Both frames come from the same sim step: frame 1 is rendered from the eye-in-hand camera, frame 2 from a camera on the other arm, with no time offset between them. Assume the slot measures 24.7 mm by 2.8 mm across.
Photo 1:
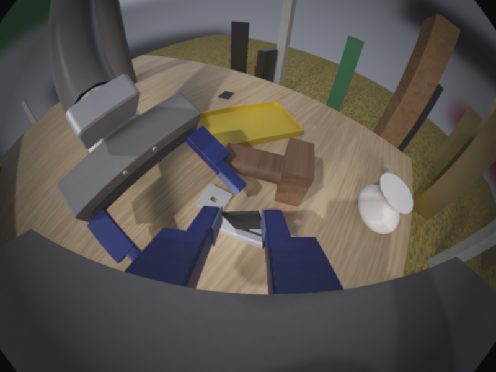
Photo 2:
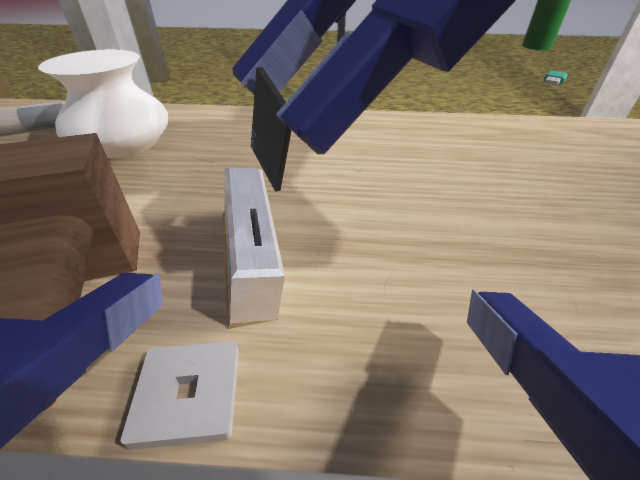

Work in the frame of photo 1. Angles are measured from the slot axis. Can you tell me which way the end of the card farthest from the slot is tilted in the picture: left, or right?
Left

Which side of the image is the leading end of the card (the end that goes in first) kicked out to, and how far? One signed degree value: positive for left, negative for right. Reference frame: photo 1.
-14°

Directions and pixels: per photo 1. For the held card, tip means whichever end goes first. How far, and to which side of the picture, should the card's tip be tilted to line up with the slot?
14° to the left

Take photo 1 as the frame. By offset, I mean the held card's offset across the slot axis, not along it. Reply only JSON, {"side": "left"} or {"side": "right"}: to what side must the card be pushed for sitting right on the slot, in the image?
{"side": "left"}

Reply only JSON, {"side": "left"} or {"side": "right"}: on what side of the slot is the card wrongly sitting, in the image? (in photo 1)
{"side": "right"}

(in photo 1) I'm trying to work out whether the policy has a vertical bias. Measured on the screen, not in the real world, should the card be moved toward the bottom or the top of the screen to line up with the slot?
Top

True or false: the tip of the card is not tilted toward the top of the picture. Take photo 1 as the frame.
True

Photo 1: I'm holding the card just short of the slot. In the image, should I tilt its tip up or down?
Up

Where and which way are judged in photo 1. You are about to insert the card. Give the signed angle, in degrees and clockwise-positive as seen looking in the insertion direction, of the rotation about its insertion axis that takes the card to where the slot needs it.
+17°
